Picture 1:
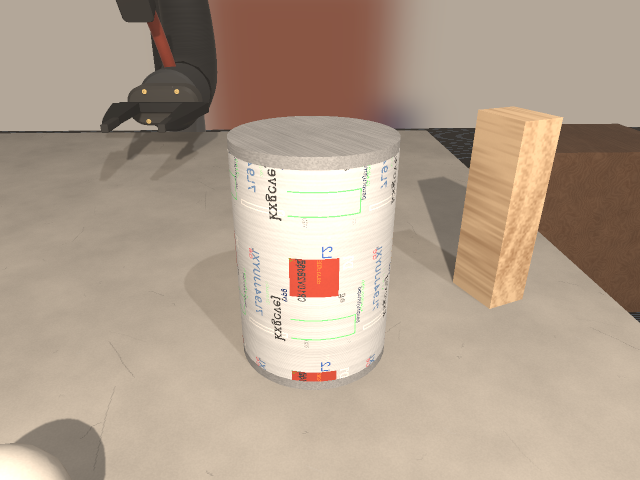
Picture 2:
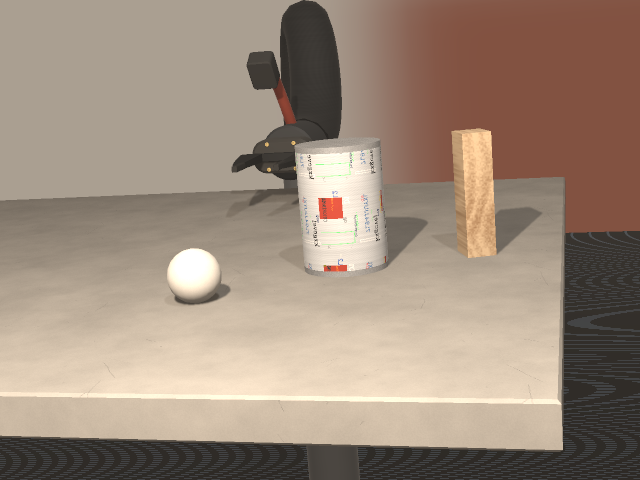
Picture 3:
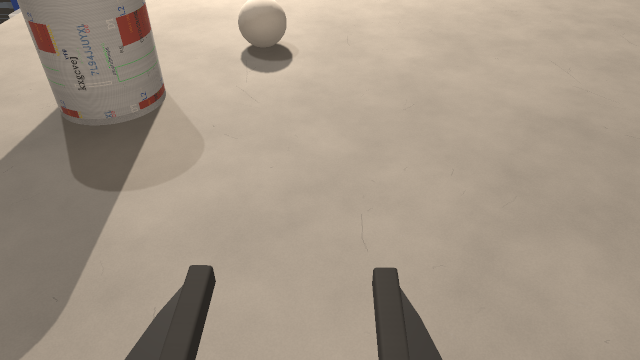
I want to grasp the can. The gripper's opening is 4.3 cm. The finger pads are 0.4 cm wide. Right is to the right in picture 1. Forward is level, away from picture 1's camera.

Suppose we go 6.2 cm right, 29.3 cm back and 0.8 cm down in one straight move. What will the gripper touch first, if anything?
Nothing
